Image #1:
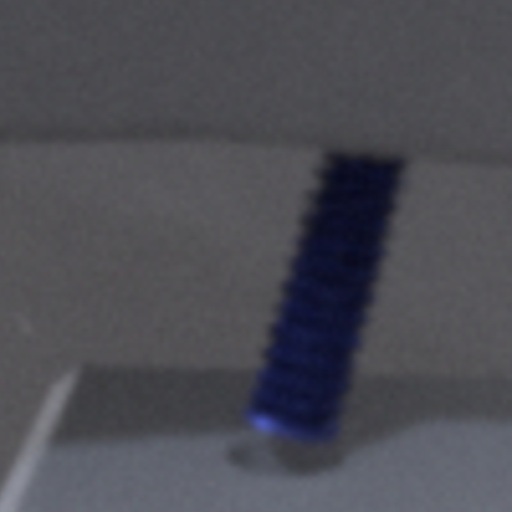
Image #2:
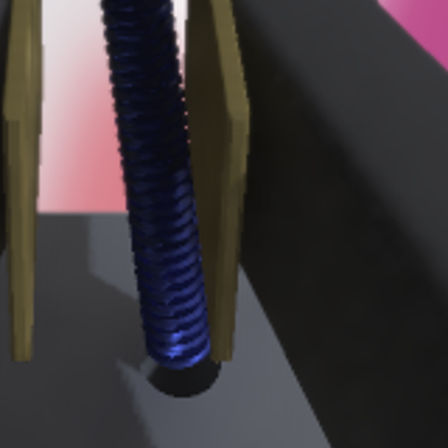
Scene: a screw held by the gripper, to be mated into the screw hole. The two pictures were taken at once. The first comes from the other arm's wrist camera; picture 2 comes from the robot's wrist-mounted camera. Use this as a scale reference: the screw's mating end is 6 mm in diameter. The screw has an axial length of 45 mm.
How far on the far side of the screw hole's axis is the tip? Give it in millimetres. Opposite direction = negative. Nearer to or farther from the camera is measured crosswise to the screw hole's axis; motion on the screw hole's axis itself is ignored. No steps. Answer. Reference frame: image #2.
+0.1

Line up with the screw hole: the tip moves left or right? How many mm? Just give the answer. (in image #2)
0.2 mm right

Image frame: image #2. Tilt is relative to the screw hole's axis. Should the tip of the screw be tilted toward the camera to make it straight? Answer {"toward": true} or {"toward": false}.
{"toward": false}

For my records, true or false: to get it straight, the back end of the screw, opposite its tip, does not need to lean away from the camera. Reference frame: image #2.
True
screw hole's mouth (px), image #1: [286, 456]
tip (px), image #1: [289, 428]
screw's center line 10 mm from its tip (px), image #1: [336, 263]
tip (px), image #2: [178, 344]
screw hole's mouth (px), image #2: [180, 358]
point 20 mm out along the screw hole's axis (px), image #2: [189, 199]
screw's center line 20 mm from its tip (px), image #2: [153, 141]
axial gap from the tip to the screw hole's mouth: 1.6 mm
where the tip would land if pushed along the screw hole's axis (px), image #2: [178, 356]
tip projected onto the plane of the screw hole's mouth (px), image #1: [289, 455]

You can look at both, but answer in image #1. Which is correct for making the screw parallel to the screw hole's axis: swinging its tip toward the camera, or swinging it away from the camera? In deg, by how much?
7° away

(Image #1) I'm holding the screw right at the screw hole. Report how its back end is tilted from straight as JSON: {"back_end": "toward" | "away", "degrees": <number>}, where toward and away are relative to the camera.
{"back_end": "away", "degrees": 7}
